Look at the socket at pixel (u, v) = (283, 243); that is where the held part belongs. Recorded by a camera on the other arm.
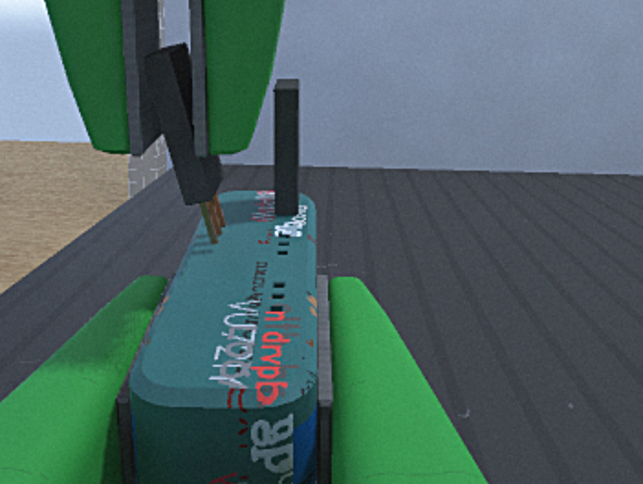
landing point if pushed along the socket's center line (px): (219, 242)
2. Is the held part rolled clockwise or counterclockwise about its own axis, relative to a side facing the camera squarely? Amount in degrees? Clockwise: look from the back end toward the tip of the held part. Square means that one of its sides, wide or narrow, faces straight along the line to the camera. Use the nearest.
clockwise, 17.3°
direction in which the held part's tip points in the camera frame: [0.24, 0.94, 0.25]
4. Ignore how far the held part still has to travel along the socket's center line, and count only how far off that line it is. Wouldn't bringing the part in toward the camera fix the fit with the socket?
Yes
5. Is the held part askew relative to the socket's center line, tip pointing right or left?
right
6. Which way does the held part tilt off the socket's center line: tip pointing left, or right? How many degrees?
right, 13.7°
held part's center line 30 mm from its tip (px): (169, 65)
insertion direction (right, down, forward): [0.00, 0.97, 0.24]
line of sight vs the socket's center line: 66.8°
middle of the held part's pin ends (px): (219, 234)
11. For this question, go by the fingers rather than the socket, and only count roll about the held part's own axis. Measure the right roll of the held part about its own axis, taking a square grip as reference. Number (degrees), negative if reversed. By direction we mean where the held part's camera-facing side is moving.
-3.1
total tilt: 13.7°
